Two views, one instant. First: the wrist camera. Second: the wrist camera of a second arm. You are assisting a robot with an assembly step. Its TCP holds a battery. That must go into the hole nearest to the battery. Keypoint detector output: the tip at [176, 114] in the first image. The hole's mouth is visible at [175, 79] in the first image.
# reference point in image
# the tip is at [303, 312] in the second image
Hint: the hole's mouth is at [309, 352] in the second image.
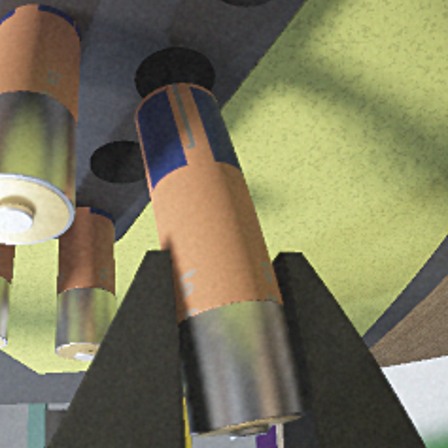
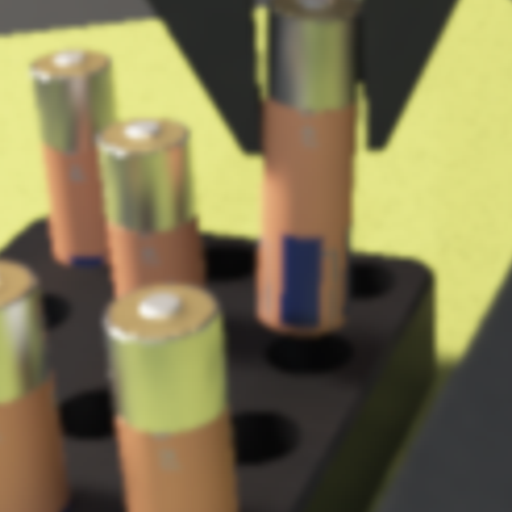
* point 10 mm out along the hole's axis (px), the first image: [180, 107]
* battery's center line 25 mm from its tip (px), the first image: [202, 206]
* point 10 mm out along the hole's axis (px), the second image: [307, 310]
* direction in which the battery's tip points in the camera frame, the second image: [-0.09, 0.86, 0.50]
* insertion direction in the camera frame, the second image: [0.00, 0.86, 0.51]
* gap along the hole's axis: 10.5 mm
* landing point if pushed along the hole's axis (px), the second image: [305, 356]
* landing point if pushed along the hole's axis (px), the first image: [171, 84]

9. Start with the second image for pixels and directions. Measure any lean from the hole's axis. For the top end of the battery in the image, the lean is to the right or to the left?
right

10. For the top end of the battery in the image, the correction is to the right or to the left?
left

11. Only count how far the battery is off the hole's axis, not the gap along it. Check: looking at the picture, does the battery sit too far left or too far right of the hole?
Too far left

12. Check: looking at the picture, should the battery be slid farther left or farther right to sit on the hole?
Farther right

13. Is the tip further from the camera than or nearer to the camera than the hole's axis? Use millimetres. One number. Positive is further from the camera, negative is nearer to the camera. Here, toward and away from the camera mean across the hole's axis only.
-1.5

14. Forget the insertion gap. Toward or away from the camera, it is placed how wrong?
Too much toward the camera
